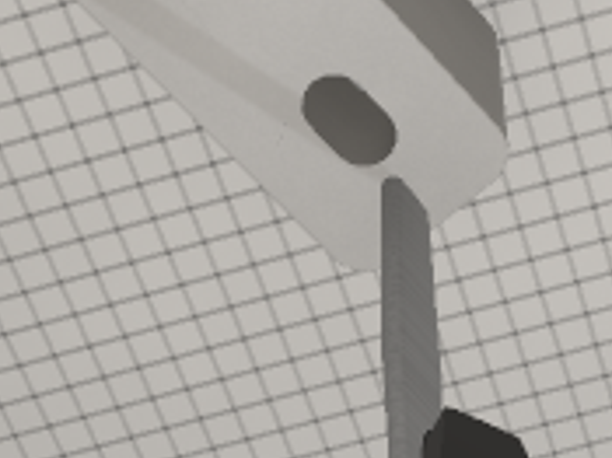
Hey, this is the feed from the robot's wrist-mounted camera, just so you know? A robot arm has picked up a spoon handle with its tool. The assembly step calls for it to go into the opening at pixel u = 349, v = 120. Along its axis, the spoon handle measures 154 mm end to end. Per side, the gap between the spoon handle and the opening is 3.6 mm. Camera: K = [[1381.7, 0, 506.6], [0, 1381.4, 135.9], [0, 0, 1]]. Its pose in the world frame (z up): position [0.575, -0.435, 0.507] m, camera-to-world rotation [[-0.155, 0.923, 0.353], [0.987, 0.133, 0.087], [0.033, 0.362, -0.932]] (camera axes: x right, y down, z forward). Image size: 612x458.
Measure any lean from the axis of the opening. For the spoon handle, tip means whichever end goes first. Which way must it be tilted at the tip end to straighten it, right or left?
right
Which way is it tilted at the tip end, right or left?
left
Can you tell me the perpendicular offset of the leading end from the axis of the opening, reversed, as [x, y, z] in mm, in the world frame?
[-9.4, -10.2, 0.0]
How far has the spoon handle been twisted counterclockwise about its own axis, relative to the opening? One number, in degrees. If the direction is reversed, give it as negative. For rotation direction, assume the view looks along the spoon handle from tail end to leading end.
-4
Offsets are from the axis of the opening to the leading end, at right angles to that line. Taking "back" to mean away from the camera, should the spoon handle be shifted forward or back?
forward
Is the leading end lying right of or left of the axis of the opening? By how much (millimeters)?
Right, 10.3 mm
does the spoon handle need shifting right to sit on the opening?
no
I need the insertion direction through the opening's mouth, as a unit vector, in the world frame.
[0.00, 0.00, -1.00]
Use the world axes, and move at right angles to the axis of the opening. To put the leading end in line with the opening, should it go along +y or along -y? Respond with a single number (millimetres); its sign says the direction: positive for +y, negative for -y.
-10.2
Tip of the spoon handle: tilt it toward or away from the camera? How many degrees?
Toward, 3°
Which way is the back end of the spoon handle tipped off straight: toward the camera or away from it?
The back end is tipped toward the camera.
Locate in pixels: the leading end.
(404, 192)
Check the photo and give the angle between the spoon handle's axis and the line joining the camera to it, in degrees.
21°
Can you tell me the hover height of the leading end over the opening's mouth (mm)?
3.8 mm
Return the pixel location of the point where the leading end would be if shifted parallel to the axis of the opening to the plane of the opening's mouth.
(405, 183)
